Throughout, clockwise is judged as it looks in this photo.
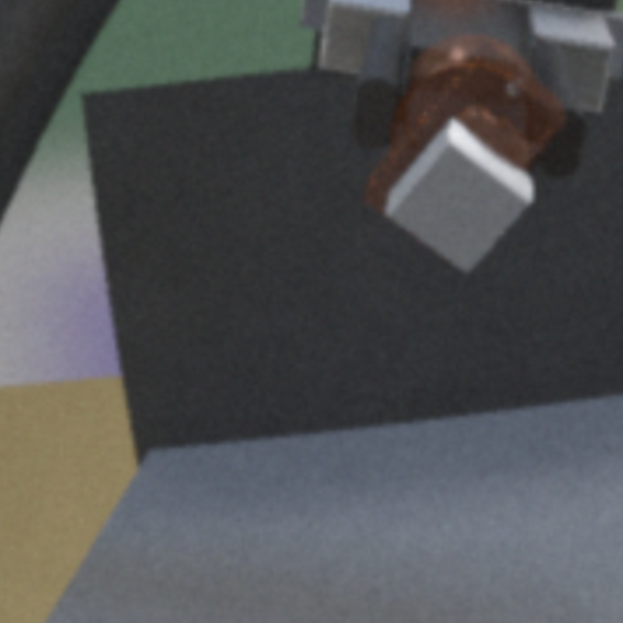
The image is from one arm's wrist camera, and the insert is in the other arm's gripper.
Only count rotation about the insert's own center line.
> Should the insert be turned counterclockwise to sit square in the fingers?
yes
